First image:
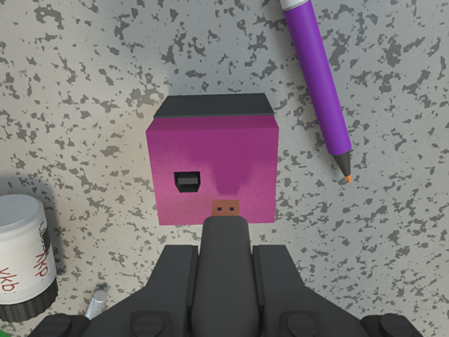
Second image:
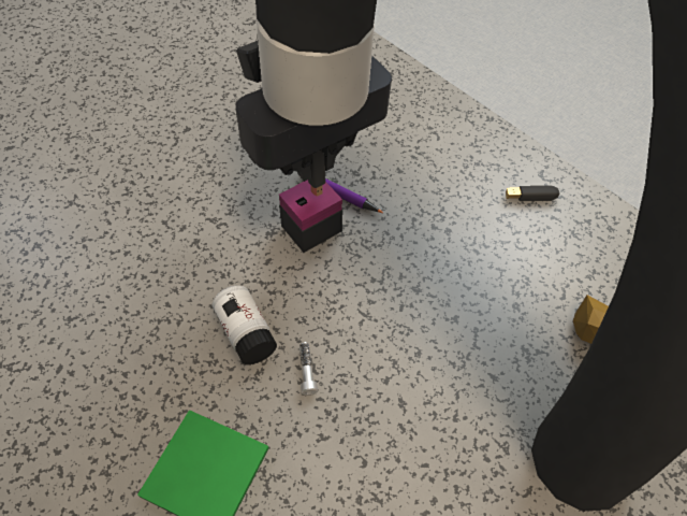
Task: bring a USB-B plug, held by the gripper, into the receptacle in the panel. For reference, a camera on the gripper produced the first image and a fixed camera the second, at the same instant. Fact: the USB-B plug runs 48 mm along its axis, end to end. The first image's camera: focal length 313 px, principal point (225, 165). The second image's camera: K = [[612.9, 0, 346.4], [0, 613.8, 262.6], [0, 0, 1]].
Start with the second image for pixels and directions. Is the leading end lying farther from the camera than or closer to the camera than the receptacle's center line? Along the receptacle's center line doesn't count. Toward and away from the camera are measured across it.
Farther

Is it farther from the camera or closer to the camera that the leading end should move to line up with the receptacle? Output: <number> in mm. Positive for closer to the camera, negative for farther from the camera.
2

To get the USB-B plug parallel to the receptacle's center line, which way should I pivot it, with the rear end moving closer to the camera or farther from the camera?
Closer

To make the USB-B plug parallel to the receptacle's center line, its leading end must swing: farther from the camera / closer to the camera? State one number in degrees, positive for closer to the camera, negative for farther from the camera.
-2.2

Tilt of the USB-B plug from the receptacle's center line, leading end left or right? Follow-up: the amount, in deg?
Right, 1.5 deg

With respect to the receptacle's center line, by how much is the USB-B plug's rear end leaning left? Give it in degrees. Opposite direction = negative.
1.5

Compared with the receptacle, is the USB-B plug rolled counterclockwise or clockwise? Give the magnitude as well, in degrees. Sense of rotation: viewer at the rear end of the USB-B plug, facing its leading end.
Clockwise, 1.7 deg

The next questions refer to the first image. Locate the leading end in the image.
(225, 209)

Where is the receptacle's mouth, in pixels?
(187, 182)

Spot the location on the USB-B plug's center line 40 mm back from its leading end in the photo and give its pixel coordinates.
(225, 319)

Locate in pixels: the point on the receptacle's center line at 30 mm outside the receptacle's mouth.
(173, 242)

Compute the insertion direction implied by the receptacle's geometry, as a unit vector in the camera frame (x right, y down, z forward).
[0.00, -0.44, 0.90]

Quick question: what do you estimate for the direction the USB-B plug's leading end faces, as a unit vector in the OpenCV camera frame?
[0.00, -0.40, 0.92]

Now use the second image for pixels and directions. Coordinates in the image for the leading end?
(317, 192)

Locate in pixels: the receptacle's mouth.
(301, 201)

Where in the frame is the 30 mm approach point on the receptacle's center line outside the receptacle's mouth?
(300, 177)

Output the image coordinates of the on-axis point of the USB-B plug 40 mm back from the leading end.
(315, 156)

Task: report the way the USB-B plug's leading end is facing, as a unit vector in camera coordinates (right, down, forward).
[0.00, 0.60, 0.80]

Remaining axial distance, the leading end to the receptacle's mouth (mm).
9 mm

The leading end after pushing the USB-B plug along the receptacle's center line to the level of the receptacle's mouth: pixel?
(317, 199)

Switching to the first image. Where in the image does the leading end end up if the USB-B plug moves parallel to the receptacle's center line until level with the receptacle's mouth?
(225, 195)
